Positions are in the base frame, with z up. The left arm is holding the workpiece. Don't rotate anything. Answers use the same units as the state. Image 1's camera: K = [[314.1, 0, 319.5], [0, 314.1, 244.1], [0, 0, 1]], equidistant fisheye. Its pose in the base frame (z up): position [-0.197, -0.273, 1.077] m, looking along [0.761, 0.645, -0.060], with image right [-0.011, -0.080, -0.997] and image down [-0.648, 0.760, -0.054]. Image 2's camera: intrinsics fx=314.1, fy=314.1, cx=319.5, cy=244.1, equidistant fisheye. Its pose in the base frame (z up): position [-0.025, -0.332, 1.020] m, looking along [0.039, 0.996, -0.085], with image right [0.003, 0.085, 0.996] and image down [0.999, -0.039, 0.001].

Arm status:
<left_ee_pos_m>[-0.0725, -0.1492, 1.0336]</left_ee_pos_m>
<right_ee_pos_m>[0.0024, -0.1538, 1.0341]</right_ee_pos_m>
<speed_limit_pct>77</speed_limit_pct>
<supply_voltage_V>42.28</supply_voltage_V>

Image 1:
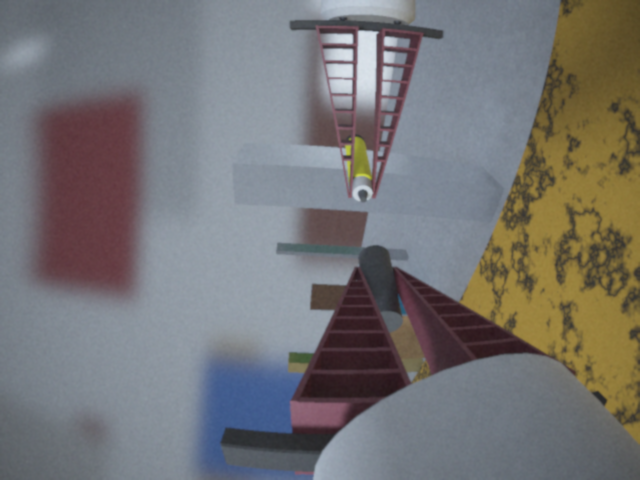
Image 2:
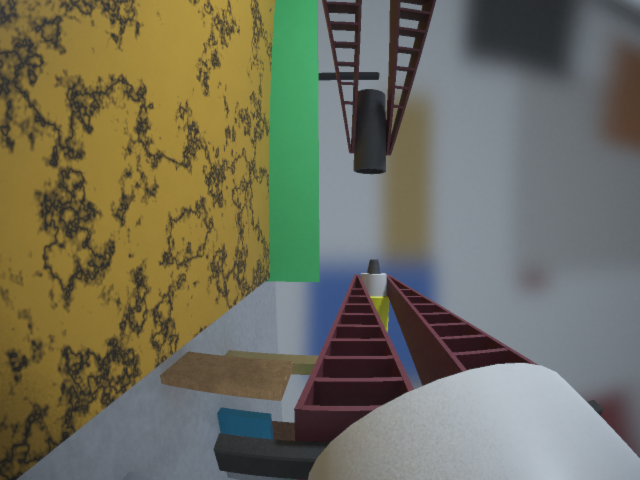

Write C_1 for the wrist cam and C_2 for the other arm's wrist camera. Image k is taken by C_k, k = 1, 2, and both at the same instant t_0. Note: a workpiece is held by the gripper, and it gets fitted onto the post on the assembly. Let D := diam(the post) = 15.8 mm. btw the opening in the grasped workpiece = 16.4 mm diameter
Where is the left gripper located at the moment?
[-0.0725, -0.1492, 1.0336]
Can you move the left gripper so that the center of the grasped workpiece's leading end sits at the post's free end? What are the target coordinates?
[-0.0218, -0.1570, 1.0351]
